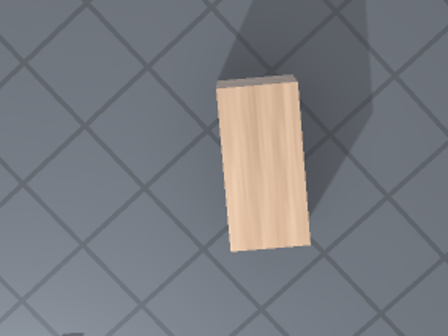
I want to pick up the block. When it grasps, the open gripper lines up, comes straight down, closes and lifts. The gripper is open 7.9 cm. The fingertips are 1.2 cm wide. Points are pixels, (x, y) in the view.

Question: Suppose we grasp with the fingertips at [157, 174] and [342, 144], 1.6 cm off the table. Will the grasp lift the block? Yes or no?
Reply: Yes
